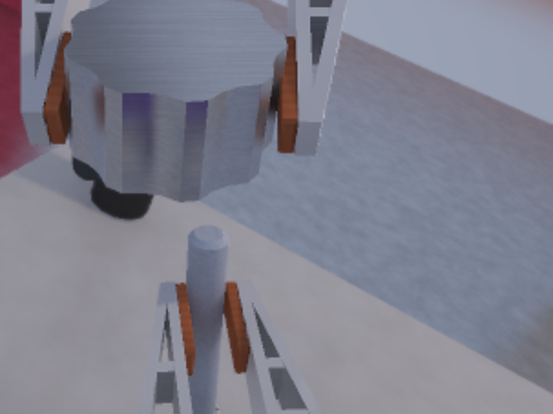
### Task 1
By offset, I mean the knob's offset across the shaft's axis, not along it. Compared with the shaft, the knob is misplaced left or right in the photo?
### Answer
Left
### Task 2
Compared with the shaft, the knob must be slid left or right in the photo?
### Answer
Right
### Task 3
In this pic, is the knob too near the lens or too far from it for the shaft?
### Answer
Too near
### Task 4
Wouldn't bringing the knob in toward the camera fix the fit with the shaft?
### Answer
No
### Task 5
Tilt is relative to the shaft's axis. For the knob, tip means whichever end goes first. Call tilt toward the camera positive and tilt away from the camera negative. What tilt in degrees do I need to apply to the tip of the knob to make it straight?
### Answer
+11°
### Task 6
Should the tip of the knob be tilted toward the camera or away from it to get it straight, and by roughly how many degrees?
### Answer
Toward the camera, 11°
